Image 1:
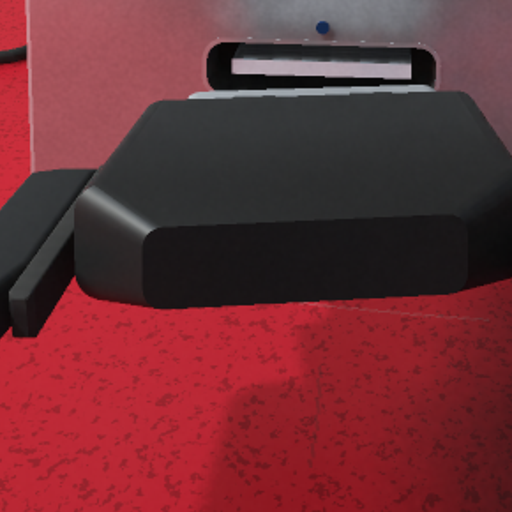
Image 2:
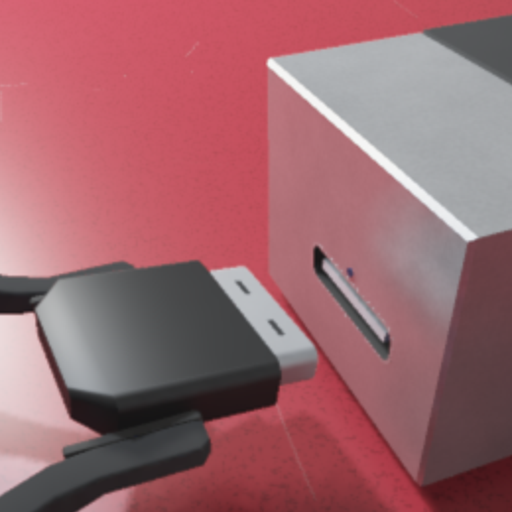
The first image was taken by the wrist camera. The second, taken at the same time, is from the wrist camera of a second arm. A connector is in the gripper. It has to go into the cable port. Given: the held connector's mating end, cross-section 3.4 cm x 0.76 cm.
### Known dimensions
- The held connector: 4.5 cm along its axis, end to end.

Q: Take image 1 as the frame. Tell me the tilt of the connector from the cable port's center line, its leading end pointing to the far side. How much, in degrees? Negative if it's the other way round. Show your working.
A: Leading end at (313, 116)
30 mm back along its center line: (310, 196)
If it were straight, that would be at (289, 241)
The difference has a component of 45.2 px to the near side
At about 9.31 px/mm, that's 45.2 / 9.31 = 4.9 mm
Its tail end leans asin(4.9 / 30) = 9° that way, so its leading end points to the far side
Answer: 9

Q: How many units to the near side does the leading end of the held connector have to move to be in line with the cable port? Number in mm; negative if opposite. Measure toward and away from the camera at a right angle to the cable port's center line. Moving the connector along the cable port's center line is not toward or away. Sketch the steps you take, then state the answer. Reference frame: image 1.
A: Image 1: leading end at (313, 116), cable port at (321, 71)
Image 2: leading end at (275, 319), cable port at (348, 299)
Let g be the gap along the axis, d the offset away from image 1's camera, and s the offset to the right in image 1
s ≈ 0.0 mm
In image 1 it looks 6.0 mm out along the axis: 0.36 g + 0.93 d = 6.0
In image 2 it looks 15.0 mm out along the axis: 0.92 g + 0.31 d - 0.25 s = 15.0
Solving: g = 16.2 mm, d = 0.2 mm
Answer: 0.2

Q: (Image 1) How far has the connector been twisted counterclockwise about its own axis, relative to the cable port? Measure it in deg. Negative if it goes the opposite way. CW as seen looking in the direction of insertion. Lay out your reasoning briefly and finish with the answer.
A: Across its leading end, its midline runs from (182, 120) to (439, 111)
Matched to the cable port, that would run from (183, 115) to (439, 116)
So it's rolled about 2° counterclockwise
Answer: 2

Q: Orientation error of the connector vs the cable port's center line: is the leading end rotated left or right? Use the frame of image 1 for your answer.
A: Left
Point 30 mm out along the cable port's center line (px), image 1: (303, 164)
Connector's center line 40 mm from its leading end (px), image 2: (79, 355)
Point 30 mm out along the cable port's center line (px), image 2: (211, 336)
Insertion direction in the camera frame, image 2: [0.93, -0.26, 0.25]
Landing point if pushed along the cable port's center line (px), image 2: (348, 299)
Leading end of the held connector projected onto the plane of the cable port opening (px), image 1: (321, 71)

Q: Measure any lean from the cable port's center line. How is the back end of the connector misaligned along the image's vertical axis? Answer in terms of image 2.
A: Tilted up

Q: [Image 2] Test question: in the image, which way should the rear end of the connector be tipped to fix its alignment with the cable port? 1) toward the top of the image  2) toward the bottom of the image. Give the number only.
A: 2
